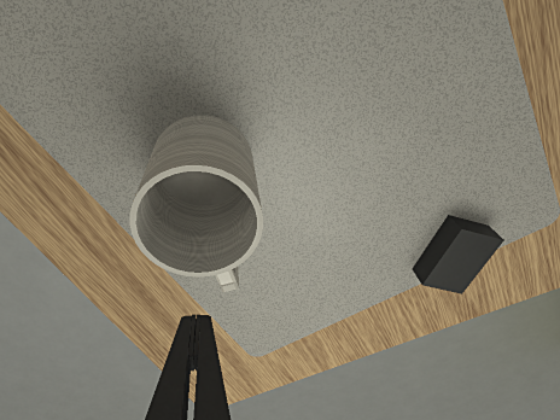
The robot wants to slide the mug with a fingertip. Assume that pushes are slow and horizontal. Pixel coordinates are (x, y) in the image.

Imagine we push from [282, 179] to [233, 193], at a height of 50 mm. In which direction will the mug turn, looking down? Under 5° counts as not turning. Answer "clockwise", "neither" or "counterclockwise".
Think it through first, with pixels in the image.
In the image, it goes mostly left.
The center of mass is at [203, 193]. Projected to the push's height, it's at [202, 204].
The push's line passes through the center of mass.
Pushing left, through the center of mass, slides it with almost no turn.
Answer: neither
